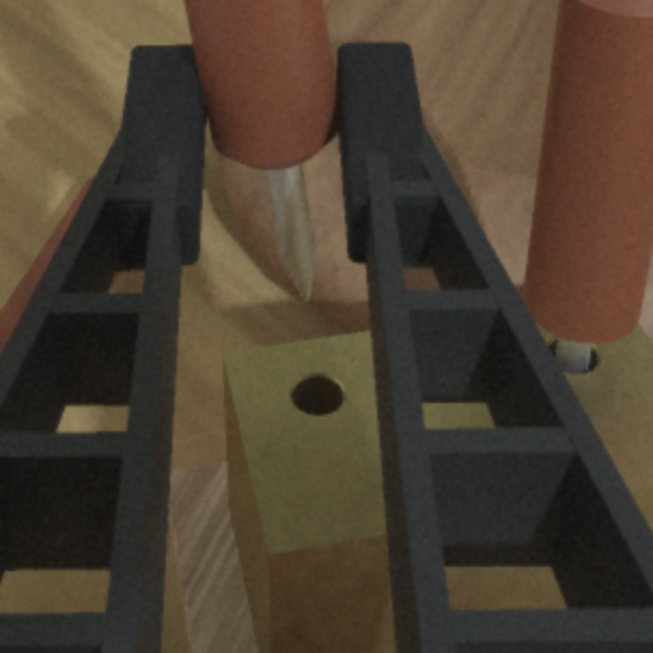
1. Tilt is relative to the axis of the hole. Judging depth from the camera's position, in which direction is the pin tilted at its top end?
Away from the camera's position
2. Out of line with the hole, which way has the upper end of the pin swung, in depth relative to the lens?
Away from the lens
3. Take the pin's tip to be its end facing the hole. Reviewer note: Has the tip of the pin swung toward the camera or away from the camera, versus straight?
The tip has swung 4° toward the camera.
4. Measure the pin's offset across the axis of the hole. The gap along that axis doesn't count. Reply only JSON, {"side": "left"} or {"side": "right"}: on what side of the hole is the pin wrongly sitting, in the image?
{"side": "left"}
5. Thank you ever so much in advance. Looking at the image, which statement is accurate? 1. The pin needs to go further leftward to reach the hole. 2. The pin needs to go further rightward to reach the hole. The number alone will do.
2
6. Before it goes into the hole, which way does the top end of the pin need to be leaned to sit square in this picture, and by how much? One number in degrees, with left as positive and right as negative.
-8°
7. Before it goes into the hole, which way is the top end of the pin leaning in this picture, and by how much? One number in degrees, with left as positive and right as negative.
8°
